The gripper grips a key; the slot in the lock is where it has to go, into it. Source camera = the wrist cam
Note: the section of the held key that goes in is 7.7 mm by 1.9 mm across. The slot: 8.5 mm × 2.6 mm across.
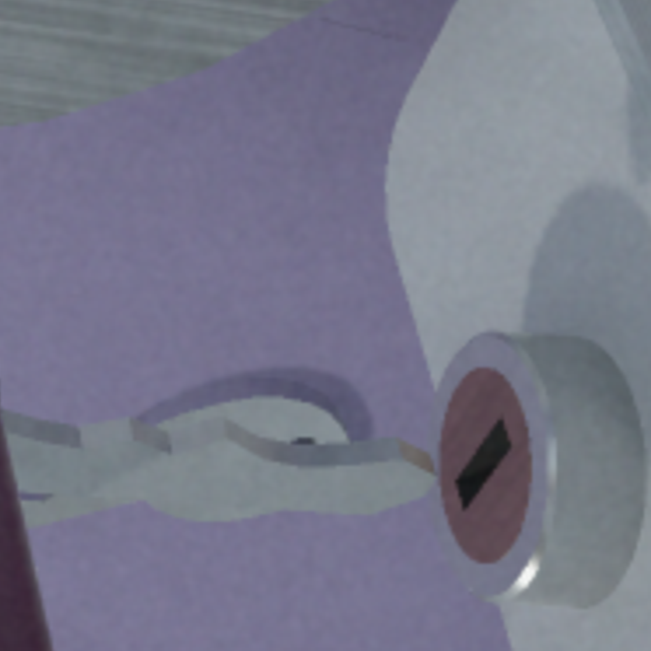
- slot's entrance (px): [483, 464]
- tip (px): [427, 475]
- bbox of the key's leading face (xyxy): [417, 453, 437, 496]
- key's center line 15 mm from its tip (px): [211, 460]
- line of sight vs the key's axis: 66 deg
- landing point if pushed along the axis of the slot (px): [509, 480]
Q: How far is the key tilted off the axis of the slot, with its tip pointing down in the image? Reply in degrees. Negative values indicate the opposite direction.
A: 0
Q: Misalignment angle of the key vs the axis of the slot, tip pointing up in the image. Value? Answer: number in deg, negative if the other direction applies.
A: 0
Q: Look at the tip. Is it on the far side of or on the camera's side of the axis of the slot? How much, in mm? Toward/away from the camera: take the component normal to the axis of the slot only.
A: 3.8 mm to the camera's side
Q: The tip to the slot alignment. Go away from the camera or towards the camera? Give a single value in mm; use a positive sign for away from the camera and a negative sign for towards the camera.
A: 3.8
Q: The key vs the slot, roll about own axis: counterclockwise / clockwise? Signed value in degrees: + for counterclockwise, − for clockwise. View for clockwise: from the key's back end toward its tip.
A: 2
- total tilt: 0 deg
